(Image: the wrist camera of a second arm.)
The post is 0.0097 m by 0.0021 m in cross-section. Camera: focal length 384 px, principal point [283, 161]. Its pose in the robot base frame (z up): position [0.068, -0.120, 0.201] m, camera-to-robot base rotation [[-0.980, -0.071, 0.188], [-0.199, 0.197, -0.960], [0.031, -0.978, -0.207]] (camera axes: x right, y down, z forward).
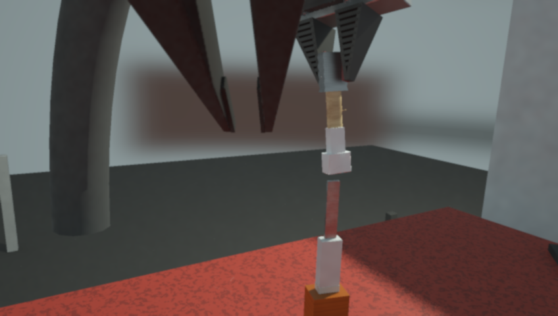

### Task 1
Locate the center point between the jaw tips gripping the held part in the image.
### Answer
[336, 82]
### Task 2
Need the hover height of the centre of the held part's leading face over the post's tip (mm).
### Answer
6
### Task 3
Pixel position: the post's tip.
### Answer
[333, 180]
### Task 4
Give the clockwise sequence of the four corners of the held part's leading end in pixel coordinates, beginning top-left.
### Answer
[322, 172], [343, 169], [351, 171], [329, 174]
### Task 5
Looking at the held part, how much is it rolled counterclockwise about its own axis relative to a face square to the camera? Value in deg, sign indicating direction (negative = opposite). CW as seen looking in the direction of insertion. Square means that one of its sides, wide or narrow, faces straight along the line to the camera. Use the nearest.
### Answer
30.8
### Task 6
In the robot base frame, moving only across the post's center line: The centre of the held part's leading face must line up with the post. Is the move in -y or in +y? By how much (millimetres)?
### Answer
Can't tell exactly from this view: somewhere between 1 mm -y and 12 mm +y. A closer look or another angle would help.
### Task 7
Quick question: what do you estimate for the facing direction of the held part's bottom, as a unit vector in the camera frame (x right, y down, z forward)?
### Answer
[0.06, 0.98, 0.17]
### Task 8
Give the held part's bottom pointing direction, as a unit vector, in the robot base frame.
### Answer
[-0.10, 0.02, -0.99]
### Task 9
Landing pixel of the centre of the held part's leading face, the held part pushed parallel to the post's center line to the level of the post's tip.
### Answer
[336, 179]
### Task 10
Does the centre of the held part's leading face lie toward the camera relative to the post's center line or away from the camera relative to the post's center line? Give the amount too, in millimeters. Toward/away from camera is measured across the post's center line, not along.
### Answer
Unclear from this view: probably between 1 mm toward and 12 mm away. I'd look again from closer, or from another side.
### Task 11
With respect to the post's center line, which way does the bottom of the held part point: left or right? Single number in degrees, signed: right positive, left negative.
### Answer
5.7
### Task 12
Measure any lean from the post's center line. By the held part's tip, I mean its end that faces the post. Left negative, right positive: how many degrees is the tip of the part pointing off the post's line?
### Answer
5.7°
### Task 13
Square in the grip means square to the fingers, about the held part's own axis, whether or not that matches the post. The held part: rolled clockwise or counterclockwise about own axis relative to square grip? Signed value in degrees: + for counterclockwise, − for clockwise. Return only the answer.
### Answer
-29.4
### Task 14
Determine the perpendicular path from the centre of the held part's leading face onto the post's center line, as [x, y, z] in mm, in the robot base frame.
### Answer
[1.9, 2.1, 0.0]
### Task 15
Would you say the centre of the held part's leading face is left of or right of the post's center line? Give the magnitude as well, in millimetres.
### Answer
2 mm right
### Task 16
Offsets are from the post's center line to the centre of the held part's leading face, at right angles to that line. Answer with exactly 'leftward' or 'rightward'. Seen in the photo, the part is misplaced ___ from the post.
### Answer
rightward
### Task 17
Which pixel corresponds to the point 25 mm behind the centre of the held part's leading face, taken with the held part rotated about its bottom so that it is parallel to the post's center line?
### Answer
[338, 139]
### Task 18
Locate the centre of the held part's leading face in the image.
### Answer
[336, 171]
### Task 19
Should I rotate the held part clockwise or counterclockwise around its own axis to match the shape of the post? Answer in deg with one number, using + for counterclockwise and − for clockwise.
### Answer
-8.1
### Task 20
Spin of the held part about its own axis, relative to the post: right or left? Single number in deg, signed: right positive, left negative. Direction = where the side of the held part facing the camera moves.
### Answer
8.1
